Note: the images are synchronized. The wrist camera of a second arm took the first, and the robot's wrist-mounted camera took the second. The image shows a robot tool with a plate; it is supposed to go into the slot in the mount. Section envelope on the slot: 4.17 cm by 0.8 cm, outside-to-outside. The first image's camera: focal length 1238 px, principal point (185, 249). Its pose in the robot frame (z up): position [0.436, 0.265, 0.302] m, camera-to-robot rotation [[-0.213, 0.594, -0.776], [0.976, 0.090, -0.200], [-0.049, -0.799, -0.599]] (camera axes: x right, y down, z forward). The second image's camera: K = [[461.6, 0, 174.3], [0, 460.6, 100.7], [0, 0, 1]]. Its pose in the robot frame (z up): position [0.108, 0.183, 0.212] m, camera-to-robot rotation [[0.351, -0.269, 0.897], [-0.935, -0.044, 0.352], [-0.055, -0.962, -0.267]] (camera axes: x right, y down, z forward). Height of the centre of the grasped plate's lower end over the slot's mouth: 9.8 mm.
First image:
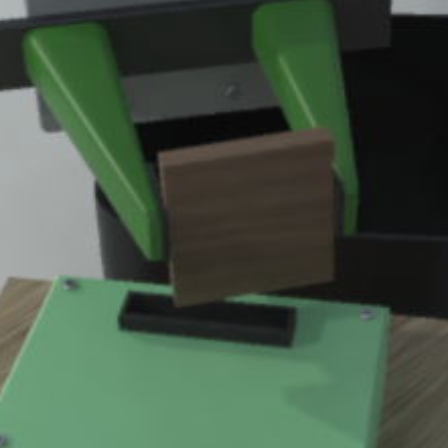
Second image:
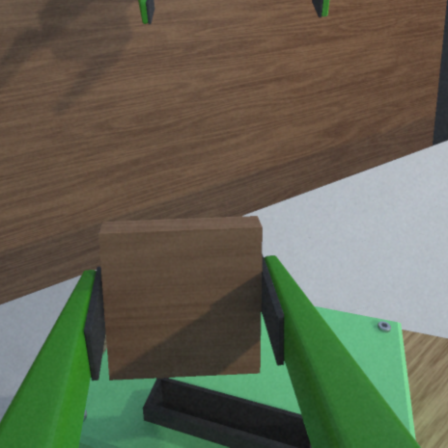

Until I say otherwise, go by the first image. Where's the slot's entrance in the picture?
(207, 311)
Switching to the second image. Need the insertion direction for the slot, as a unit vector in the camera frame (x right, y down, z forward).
[0.06, 0.96, 0.27]
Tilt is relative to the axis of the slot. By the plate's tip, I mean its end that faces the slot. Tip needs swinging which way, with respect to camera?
Away from the camera.
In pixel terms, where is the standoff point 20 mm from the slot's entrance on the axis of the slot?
(226, 349)
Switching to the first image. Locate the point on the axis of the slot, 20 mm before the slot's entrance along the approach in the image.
(204, 248)
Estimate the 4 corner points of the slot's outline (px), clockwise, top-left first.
(132, 293), (290, 309), (285, 329), (124, 312)
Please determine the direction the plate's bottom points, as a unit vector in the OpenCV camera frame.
[0.07, 0.77, 0.64]
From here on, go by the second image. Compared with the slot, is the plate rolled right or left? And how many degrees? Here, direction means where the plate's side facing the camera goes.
right, 22.3°
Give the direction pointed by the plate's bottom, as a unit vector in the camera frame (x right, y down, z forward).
[0.03, 0.97, 0.22]
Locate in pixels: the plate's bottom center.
(184, 368)
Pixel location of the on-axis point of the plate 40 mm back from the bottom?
(180, 232)
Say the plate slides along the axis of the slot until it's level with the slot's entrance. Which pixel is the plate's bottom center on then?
(186, 397)
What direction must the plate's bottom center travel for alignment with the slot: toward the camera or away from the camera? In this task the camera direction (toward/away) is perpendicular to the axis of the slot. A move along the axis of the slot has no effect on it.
toward
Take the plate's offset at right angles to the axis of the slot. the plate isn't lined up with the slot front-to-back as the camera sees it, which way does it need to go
forward, toward the camera
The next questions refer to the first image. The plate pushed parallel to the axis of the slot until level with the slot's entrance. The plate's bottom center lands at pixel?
(253, 317)
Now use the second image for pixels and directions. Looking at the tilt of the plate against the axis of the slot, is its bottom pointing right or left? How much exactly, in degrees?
left, 1.5°
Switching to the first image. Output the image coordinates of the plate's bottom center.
(252, 286)
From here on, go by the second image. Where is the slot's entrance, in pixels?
(228, 412)
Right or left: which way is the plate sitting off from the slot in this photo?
left
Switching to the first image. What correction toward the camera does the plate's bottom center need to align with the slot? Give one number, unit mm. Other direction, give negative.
-3
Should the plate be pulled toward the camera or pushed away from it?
pushed
